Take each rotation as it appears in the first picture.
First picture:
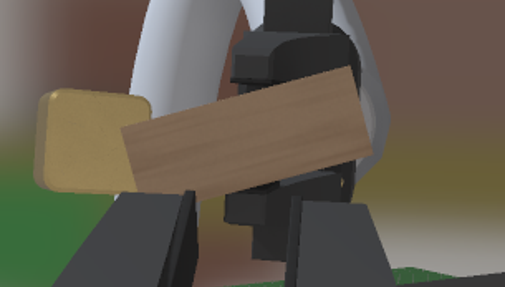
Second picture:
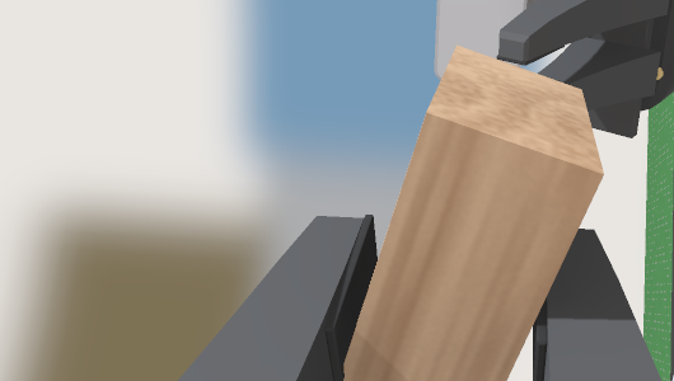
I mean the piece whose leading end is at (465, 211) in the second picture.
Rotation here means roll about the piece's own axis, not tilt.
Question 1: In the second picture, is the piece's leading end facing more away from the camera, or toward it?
away
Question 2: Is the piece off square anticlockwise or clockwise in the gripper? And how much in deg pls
18° anticlockwise
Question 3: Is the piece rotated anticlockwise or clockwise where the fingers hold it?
anticlockwise
